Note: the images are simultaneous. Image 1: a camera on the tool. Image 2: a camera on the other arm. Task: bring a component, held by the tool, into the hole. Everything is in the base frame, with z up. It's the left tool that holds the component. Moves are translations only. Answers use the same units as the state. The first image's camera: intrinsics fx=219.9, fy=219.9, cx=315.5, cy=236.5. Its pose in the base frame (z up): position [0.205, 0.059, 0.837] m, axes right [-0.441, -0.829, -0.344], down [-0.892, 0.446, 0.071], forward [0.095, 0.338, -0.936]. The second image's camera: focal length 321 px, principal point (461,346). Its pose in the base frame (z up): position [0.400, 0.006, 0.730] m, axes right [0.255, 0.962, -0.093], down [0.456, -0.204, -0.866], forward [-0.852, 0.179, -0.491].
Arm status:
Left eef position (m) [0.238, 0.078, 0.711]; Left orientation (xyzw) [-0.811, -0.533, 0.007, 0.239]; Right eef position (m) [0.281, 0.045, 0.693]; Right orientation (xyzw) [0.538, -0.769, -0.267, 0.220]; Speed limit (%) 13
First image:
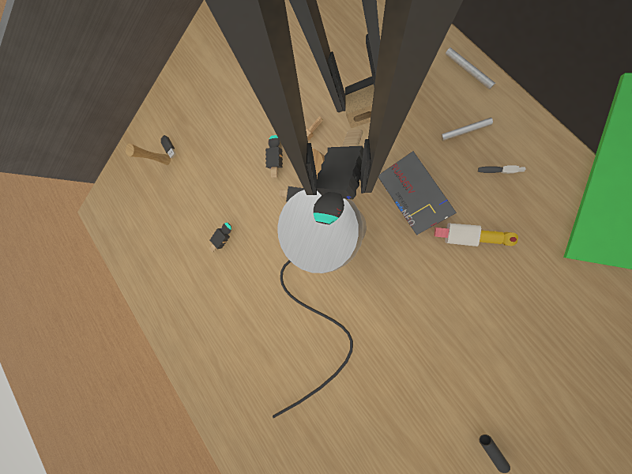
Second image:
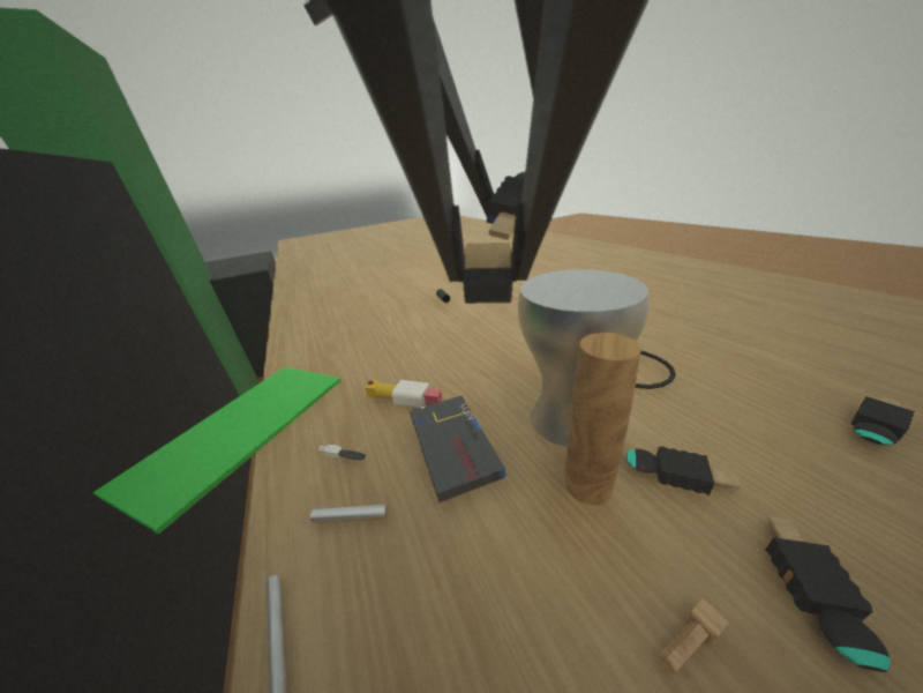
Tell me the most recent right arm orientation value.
[0.538, -0.769, -0.267, 0.220]

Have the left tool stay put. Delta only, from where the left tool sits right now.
[0.000, 0.000, 0.000]
